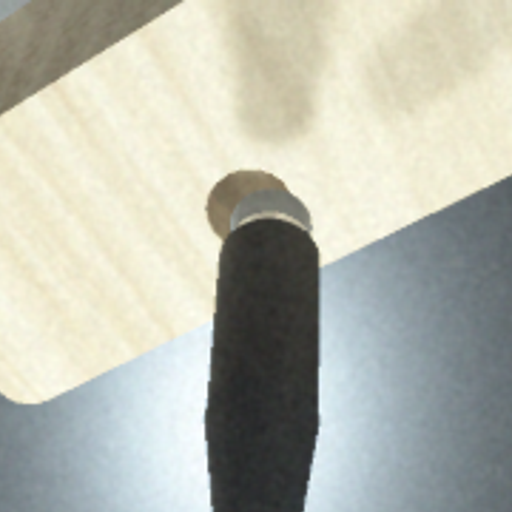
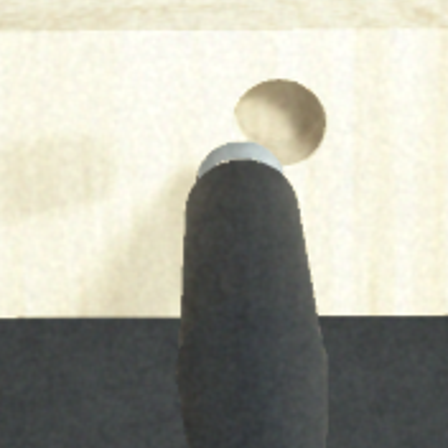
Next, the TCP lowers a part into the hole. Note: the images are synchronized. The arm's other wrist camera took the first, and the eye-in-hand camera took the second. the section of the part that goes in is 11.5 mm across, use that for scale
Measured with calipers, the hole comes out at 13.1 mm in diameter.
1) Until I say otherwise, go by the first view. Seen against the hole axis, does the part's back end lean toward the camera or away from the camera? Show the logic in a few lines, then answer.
If it were straight, the part would be seen about 33° from end-on
It's seen about 36° from end-on
Its back end leans 36 - 33 = 3° away from the camera, so its tip points toward the camera
Answer: away
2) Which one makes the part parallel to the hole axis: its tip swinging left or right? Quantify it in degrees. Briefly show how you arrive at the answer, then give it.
Tip at (271, 222)
50 mm back along its center line: (258, 490)
If it were straight, that would be at (269, 474)
The difference has a component of 10.2 px left
At about 8.51 px/mm, that's 10.2 / 8.51 = 1.2 mm
Its back end leans asin(1.2 / 50) = 1° that way, so its tip points right
Answer: left, 1°
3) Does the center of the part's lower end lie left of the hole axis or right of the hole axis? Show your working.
Tip at (271, 222), hole at (250, 210)
Gap along the axis ≈ 10.7 mm
Pushed straight in, it lands at (271, 179)
Its miss has a component of 20.6 px right
Scale that way ≈ 6.76 px/mm
Offset = 20.6 / 6.76 = 3.0 mm
Answer: right
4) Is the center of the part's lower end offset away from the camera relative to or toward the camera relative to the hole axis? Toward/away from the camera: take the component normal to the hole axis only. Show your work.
The first view: tip at (271, 222), hole at (250, 210)
The second view: tip at (240, 180), hole at (278, 124)
Let g be the gap along the axis, d the offset away from the first view's camera, and s the offset to the right in the first view
s ≈ 3.0 mm
In the first view it looks 1.5 mm out along the axis: 0.54 g + 0.84 d - 0.01 s = 1.5
In the second view it looks 6.9 mm out along the axis: 0.43 g - 0.76 d - 0.49 s = 6.9
Solving: g = 10.6 mm, d = -5.0 mm
Answer: toward
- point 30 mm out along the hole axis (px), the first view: (247, 339)
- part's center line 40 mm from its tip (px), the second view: (252, 378)
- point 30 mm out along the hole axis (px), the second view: (282, 243)
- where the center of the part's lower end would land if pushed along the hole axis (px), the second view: (241, 142)
